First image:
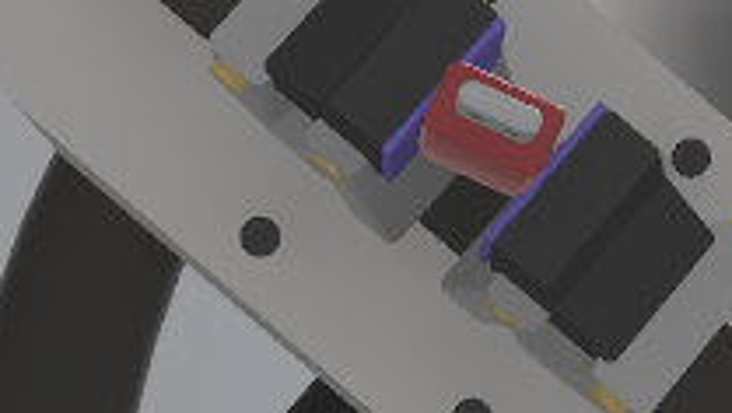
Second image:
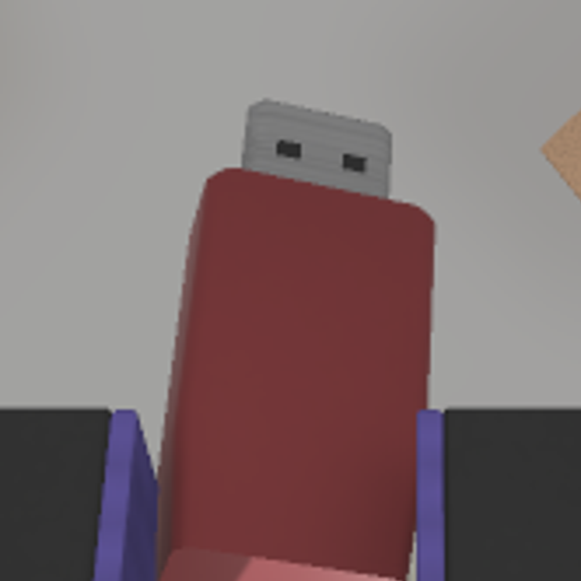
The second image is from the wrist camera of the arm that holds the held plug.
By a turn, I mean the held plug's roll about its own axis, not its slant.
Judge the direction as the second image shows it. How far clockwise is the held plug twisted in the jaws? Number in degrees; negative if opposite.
+16.2

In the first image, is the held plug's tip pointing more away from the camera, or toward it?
Toward

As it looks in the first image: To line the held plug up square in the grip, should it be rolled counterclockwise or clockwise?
Clockwise
